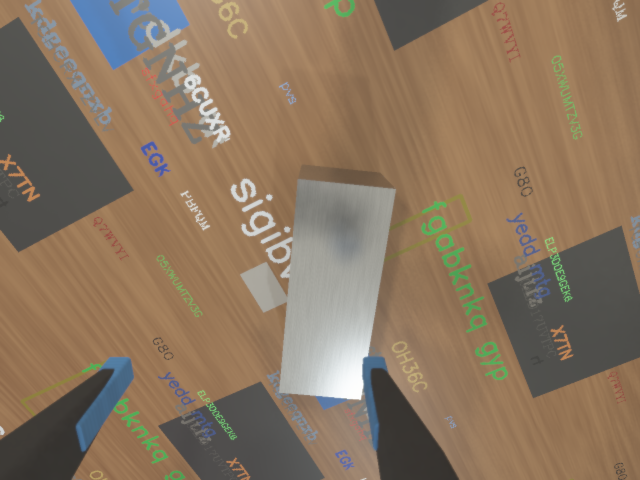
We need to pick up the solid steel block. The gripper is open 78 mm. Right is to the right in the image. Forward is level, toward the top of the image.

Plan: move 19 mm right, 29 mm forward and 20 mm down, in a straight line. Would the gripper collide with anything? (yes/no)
no

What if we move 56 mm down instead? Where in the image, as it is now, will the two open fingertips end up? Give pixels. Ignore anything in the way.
(185, 293) and (349, 293)

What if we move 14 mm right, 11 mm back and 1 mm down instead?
(177, 390) and (399, 390)
